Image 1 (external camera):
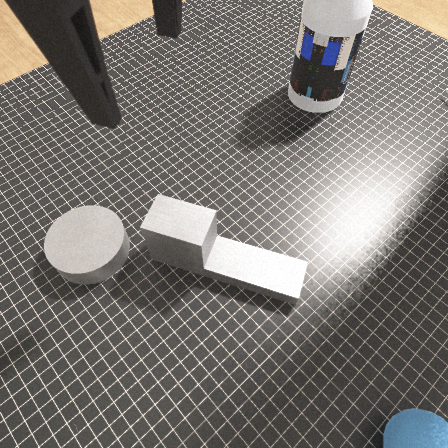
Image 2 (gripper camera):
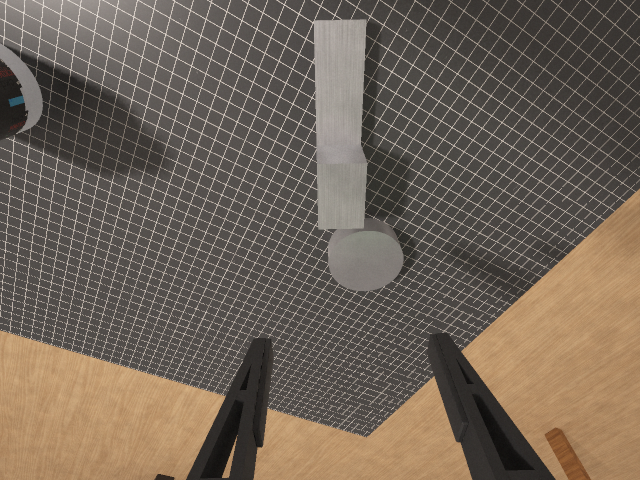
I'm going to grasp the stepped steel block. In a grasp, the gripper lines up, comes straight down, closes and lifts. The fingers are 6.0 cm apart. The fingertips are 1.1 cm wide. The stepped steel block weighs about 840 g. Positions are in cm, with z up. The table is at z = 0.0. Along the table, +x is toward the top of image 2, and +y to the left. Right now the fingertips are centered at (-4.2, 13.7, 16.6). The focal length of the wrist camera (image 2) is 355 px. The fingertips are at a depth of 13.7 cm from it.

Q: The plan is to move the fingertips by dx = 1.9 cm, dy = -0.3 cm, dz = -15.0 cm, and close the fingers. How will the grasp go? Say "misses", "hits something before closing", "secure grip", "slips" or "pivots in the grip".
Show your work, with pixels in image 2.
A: Open fingertips: (296, 163) and (380, 160)
Their height above the table: 1.7 cm
Way in: clear.
The fingers overlap it by 3.5 cm from their tips.
Width at the pads: 3.0 cm
Once gripped, the pads press on it head-on.
Weight: about 840 g
Center of mass: (339, 153), 0.7 cm horizontally from the middle of where it's gripped
The pads can hold that.
Answer: secure grip

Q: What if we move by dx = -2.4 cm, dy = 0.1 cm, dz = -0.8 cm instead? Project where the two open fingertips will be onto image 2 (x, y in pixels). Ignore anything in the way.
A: (275, 369) and (410, 365)

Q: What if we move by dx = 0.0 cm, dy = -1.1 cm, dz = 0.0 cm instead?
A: (301, 347) and (456, 342)

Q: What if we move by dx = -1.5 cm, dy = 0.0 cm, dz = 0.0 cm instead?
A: (275, 371) and (422, 367)

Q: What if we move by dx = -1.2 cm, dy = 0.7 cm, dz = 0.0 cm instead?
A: (256, 367) and (405, 363)
